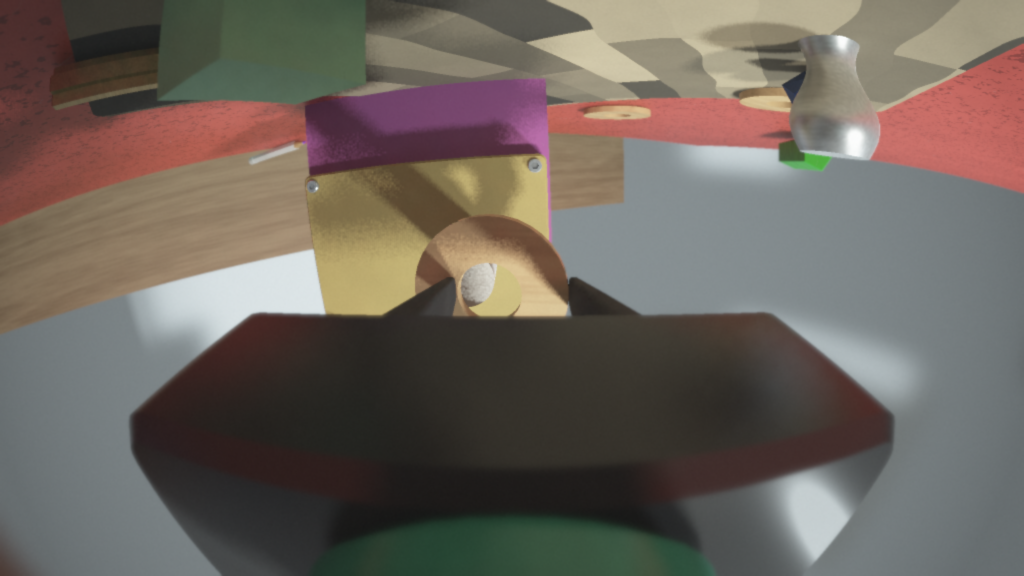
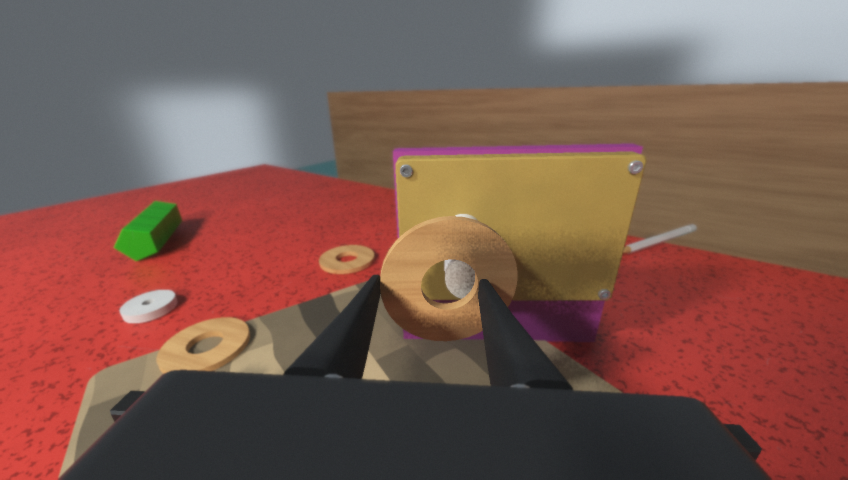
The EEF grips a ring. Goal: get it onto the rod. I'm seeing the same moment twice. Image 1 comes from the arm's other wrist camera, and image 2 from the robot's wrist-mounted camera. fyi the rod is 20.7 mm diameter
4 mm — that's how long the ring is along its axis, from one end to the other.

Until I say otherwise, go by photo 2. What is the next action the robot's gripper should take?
Tilt the ring's rear end 8° left, pivoting on its leading end. Move the ring 9.0 mm right and 3.6 mm away from the camera. Then push it straight on.
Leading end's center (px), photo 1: [491, 289]
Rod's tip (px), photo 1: [465, 279]
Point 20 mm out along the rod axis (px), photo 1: [457, 299]
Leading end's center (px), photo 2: [447, 279]
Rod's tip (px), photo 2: [470, 278]
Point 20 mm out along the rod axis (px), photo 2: [476, 308]
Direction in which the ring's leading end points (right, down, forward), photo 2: [-0.08, -0.39, 0.92]
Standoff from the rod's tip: 4.9 mm
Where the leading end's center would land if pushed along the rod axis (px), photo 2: [447, 273]
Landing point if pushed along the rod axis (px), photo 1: [492, 285]
